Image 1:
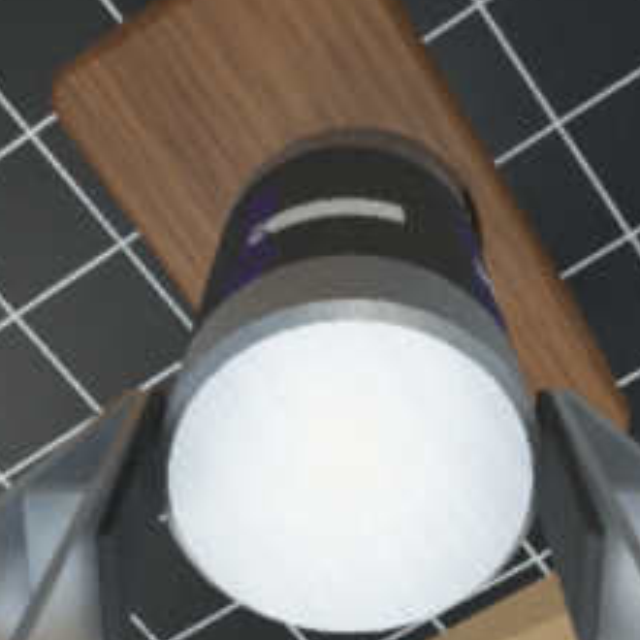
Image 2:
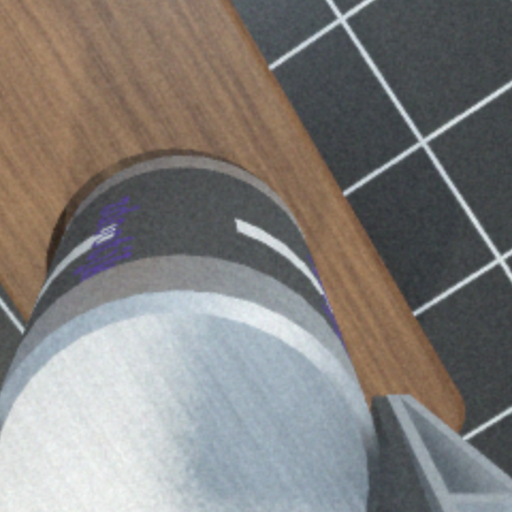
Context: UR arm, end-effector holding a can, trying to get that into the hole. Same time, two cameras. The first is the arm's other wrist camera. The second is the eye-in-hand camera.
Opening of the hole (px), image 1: (356, 247)
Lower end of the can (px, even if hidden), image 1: (348, 247)
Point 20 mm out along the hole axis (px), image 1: (356, 290)
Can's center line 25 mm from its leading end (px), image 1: (348, 301)
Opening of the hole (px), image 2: (175, 275)
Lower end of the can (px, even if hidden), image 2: (183, 277)
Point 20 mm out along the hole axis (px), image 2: (174, 311)
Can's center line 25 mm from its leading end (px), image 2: (182, 325)
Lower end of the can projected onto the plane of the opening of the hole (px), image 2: (183, 276)
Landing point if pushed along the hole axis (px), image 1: (348, 246)
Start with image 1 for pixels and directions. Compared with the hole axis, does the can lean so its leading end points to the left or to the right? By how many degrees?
0.4 degrees left
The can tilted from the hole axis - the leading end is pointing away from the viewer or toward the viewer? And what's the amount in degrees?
0.5 degrees away
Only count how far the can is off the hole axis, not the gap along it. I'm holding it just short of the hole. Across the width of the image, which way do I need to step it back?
To the right.
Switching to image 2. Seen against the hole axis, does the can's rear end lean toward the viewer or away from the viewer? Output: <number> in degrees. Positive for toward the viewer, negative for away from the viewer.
-0.5
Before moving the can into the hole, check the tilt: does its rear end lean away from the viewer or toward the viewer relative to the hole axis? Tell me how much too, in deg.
0.5 degrees away
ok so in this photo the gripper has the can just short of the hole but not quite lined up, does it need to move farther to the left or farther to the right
farther to the left
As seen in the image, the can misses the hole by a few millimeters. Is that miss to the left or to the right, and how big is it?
To the right, 1.7 mm
